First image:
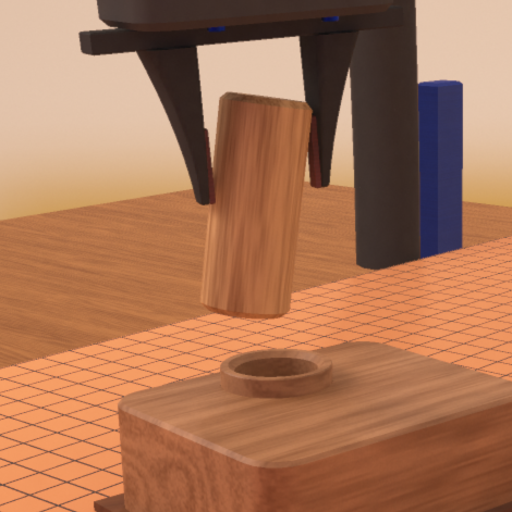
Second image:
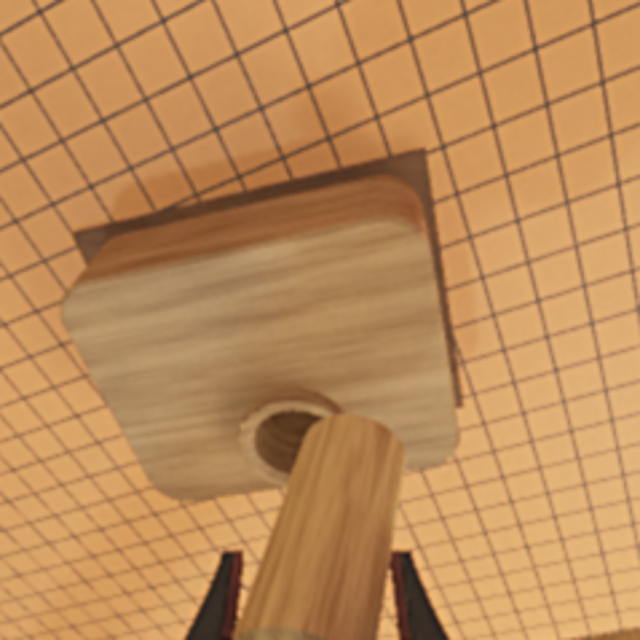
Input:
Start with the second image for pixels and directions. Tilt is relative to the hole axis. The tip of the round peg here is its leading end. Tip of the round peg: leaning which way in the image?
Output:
Right
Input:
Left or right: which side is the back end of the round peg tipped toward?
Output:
Left
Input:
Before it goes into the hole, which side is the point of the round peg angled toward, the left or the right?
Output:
It's angled toward the right.
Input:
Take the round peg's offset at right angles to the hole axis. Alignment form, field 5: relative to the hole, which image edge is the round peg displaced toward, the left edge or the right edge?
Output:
Right edge
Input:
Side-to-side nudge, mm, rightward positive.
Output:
-17.3 mm
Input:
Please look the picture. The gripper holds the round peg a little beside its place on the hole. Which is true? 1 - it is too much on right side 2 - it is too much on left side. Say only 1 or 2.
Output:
1
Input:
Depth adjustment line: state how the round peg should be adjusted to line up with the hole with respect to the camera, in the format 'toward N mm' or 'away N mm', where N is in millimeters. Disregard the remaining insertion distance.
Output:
away 22.5 mm
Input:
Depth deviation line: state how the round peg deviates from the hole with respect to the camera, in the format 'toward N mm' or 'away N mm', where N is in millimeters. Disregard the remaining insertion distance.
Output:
toward 22.5 mm
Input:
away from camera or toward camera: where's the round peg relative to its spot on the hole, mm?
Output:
toward camera, 22.5 mm
